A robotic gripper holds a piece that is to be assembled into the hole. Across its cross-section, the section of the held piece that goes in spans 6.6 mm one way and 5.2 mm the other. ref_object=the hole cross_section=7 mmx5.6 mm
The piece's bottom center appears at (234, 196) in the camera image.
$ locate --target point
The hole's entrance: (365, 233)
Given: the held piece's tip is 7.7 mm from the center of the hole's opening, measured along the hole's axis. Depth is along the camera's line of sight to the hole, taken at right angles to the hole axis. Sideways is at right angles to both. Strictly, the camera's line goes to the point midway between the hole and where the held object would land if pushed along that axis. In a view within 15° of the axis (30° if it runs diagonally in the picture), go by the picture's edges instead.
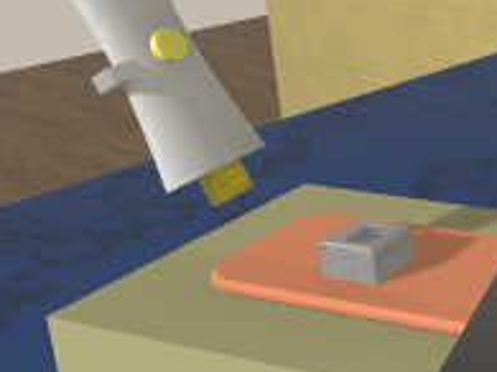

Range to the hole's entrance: 18.1 cm
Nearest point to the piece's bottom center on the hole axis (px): (360, 188)
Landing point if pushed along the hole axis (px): (241, 241)
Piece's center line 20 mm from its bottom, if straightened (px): (215, 73)
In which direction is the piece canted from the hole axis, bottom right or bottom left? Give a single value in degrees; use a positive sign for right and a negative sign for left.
20.0
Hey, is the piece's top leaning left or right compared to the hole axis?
Left
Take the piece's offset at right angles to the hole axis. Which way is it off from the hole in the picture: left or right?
Left
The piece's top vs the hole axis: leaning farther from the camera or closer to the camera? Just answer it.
Farther
